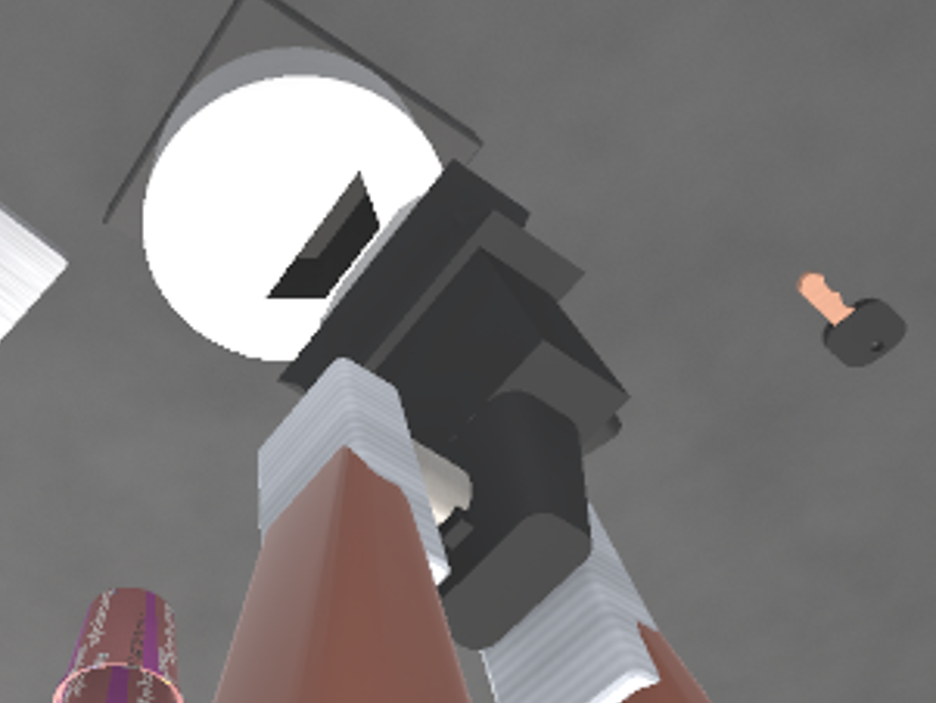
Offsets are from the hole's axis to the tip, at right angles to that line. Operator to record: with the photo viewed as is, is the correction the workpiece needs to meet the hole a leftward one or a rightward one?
Leftward

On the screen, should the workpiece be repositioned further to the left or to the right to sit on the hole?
It should be repositioned further to the left.

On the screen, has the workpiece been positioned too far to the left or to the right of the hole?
It has been positioned too far to the right.

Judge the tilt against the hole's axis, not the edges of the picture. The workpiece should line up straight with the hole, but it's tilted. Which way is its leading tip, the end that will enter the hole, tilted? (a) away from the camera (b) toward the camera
a
